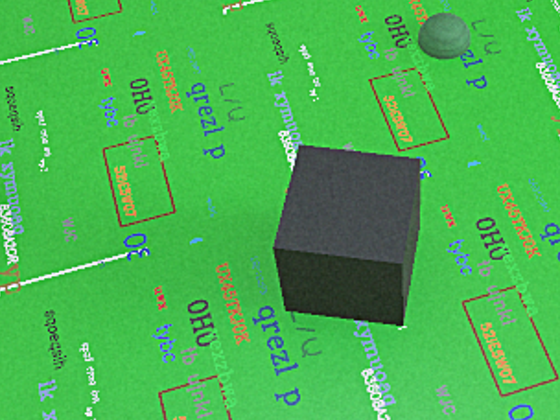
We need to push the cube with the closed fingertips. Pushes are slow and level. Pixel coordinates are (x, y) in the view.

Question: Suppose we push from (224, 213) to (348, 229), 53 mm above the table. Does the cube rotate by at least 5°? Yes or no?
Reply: Yes
